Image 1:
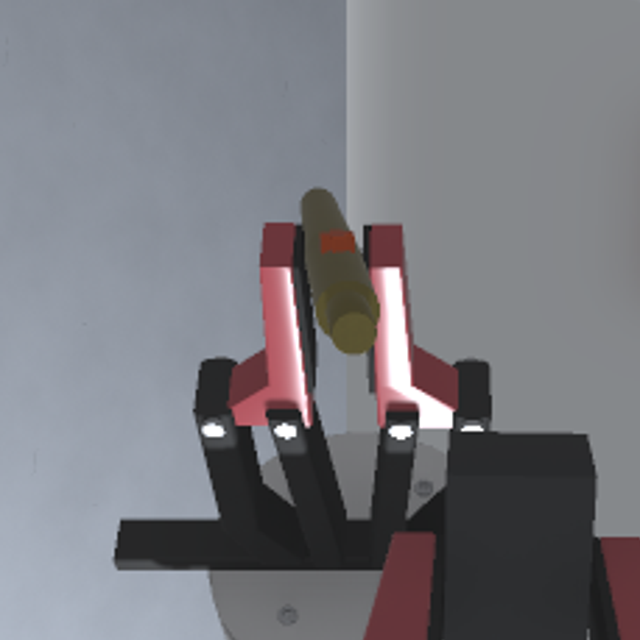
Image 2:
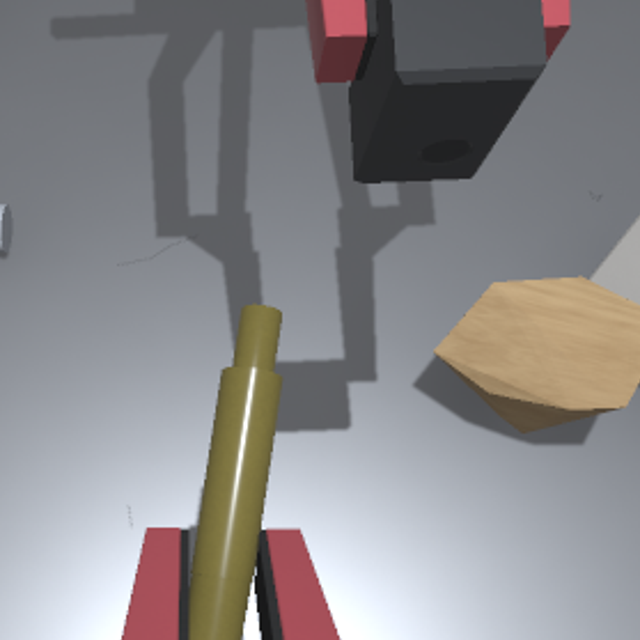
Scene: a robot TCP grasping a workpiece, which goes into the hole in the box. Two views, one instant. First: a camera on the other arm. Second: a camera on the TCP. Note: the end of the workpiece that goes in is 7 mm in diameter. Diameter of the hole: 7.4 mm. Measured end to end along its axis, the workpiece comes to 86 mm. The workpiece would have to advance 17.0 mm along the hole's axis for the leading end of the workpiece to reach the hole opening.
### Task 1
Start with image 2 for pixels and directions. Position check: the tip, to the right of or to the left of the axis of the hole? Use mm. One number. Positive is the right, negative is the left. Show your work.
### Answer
Tip at (261, 311), hole at (445, 152)
Gap along the axis ≈ 17.0 mm
Pushed straight in, it lands at (257, 213)
Its miss has a component of 191.1 px to the left
Scale that way ≈ 6.45 px/mm
Offset = 191.1 / 6.45 = 29.6 mm
Answer: -29.6
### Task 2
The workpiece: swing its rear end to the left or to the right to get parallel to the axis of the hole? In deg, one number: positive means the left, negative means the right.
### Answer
-11
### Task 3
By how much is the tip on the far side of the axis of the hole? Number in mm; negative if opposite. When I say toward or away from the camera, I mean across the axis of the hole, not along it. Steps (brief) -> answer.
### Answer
Image 2: tip at (261, 311), hole at (445, 152)
Image 1: tip at (354, 334), hole at (530, 495)
Let g be the gap along the axis, d the offset away from image 2's camera, and s the offset to the right in image 2
s ≈ -29.6 mm
In image 2 it looks 19.6 mm out along the axis: 0.9 g + 0.43 d + 0.05 s = 19.6
In image 1 it looks 26.6 mm out along the axis: 0.42 g + 0.86 d - 0.28 s = 26.6
Solving: g = 17.3 mm, d = 12.9 mm
Answer: 12.9
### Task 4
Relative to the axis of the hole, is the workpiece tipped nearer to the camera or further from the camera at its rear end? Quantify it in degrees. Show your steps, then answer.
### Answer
If it were straight, the workpiece would be seen about 72° from end-on
It's seen about 73° from end-on
Its rear end leans 73 - 72 = 1° further from the camera, so its tip points nearer to the camera
Answer: 1 degree further
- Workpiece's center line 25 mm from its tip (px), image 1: (341, 286)
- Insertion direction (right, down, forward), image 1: [-0.01, 0.41, -0.91]
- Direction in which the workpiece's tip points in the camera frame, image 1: [0.18, 0.44, -0.88]
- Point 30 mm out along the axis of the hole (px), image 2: (459, 348)
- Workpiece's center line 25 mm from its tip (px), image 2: (239, 458)
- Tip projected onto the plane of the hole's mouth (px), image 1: (341, 369)
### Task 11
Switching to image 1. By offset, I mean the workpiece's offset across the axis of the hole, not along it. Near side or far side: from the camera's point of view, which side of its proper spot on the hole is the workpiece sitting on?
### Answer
Near side
